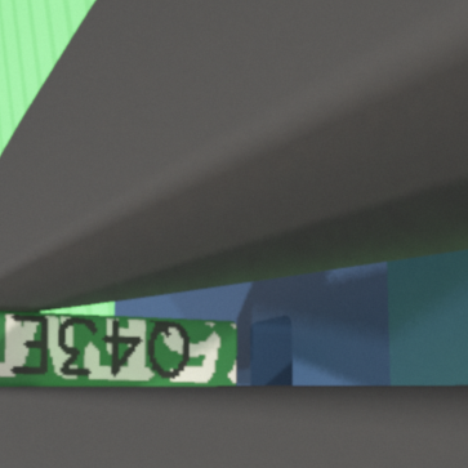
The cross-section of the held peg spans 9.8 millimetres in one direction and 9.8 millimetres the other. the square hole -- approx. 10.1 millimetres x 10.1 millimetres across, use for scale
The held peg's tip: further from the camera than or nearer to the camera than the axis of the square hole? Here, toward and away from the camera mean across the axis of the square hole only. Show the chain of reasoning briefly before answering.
Tip at (218, 358), square hole at (270, 356)
Gap along the axis ≈ 4.5 mm
Pushed straight in, it lands at (249, 359)
Its miss has a component of 21.2 px further from the camera
Scale that way ≈ 4.0 px/mm
Offset = 21.2 / 4.0 = 5.3 mm
Answer: further
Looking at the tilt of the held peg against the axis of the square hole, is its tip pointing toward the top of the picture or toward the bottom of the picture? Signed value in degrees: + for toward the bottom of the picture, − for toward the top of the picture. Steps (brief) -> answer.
Tip at (218, 358)
30 mm back along its center line: (7, 350)
If it were straight, that would be at (7, 350)
The difference has a component of 0.0 px toward the bottom of the picture
At about 7.71 px/mm, that's 0.0 / 7.71 = 0.0 mm
Its back end leans asin(0.0 / 30) = 0° that way
Answer: 0
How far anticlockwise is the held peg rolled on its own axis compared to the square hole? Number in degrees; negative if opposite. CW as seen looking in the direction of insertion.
-4
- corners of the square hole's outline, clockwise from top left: (249, 323), (291, 314), (293, 392), (250, 396)
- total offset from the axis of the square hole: 5.3 mm
